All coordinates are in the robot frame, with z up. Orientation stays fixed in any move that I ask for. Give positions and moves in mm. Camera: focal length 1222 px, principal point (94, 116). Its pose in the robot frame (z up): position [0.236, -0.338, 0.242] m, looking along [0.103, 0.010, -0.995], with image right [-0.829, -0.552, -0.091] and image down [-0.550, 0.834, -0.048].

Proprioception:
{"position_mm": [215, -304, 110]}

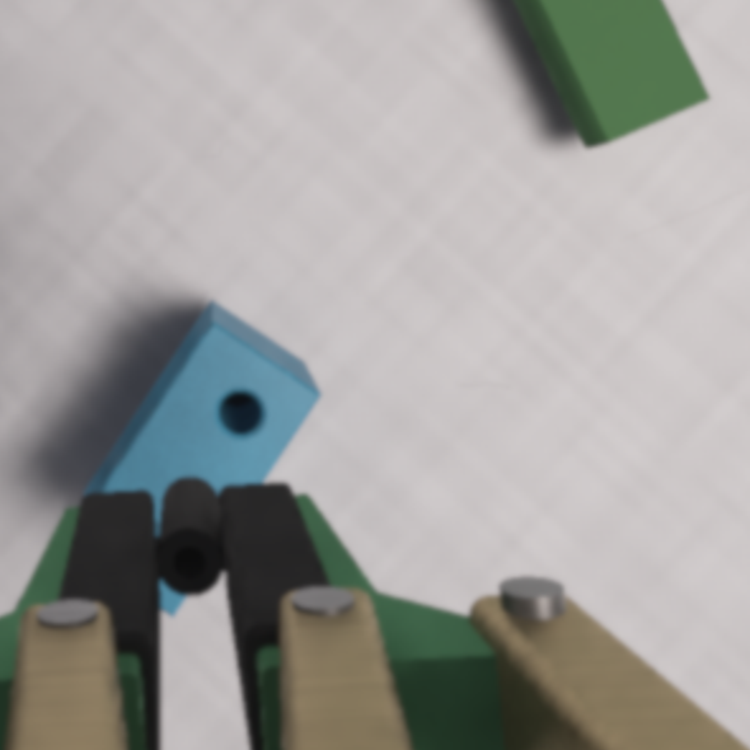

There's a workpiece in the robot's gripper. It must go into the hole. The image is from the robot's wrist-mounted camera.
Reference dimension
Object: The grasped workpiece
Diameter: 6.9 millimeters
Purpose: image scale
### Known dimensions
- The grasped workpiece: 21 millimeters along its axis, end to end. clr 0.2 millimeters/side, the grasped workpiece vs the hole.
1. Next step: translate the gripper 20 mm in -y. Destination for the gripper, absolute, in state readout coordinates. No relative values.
[215, -324, 110]

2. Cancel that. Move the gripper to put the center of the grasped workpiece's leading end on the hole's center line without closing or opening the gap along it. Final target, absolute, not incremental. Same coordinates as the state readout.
[208, -307, 110]
